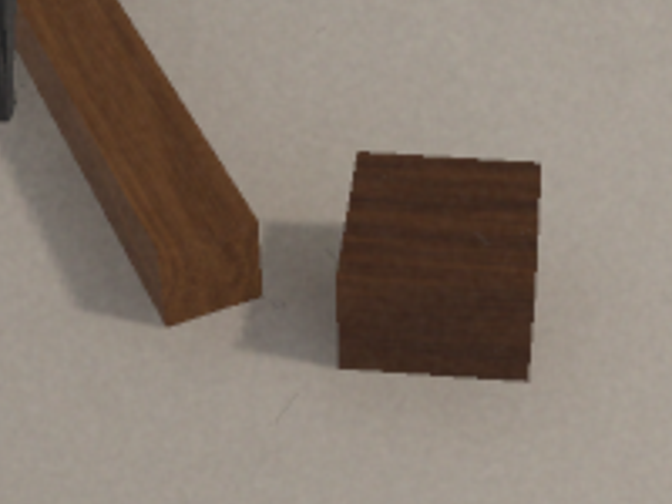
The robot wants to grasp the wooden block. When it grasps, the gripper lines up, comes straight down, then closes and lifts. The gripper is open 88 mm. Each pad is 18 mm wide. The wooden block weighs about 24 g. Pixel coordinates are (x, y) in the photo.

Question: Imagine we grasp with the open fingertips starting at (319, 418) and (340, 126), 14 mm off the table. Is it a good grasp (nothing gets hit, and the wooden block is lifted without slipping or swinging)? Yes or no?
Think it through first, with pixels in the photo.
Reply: Way in: clear.
The fingers overlap it by 12 mm from their tips.
Width at the pads: 38 mm
Once gripped, the pads press on it head-on.
Weight: about 24 g
Center of mass: (441, 264), 18 mm horizontally from the middle of where it's gripped
The pads can hold that.
Answer: Yes
